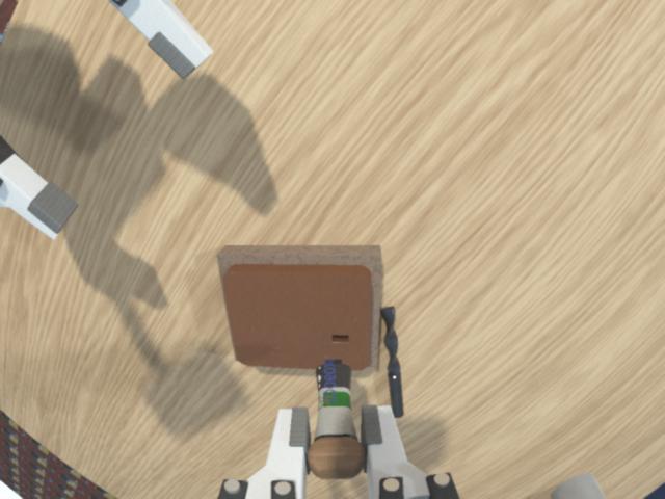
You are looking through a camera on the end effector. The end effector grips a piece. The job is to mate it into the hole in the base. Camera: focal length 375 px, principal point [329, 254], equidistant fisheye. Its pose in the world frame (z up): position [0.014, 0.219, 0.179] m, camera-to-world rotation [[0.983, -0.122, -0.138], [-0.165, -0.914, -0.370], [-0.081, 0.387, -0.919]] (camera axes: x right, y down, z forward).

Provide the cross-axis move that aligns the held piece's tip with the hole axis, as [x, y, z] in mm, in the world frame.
[1.0, -5.1, 0.0]
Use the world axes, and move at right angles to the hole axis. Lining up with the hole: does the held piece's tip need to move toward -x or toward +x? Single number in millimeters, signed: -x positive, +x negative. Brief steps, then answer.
Move to the right ≈ 2.1 mm, along [0.97, -0.24, 0.00]
Move away from the viewer ≈ 4.7 mm, along [-0.24, -0.97, 0.00]
x: 2.1 × 0.97 + 4.7 × -0.24 = 0.9 mm
Answer: -0.9
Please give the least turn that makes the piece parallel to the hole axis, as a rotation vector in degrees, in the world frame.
[-1, -5, 0]
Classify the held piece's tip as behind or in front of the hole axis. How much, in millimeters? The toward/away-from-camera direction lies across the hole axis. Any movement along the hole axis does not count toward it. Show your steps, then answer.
Tip at [333, 362], hole at [340, 339]
Gap along the axis ≈ 25.0 mm
Pushed straight in, it lands at [336, 331]
Its miss has a component of 7.5 px toward the viewer
Scale that way ≈ 1.6 px/mm
Offset = 7.5 / 1.6 = 4.7 mm
Answer: 4.7 mm in front
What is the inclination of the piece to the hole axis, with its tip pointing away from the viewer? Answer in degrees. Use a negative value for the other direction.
1
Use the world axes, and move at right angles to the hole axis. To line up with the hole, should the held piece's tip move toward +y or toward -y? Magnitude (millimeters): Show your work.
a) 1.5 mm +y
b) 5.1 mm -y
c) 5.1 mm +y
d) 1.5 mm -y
Move to the right ≈ 2.1 mm, along [0.97, -0.24, 0.00]
Move away from the viewer ≈ 4.7 mm, along [-0.24, -0.97, 0.00]
y: 2.1 × -0.24 + 4.7 × -0.97 = -5.1 mm
Answer: b
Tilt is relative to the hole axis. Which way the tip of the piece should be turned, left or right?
It should be turned to the right.
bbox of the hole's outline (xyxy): [332, 335, 348, 342]
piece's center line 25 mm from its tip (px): [334, 401]
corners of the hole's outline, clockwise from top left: [332, 335], [348, 335], [348, 342], [332, 342]
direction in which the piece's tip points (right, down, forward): [-0.01, -0.39, 0.92]
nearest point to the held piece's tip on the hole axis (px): [337, 370]
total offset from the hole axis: 5.1 mm
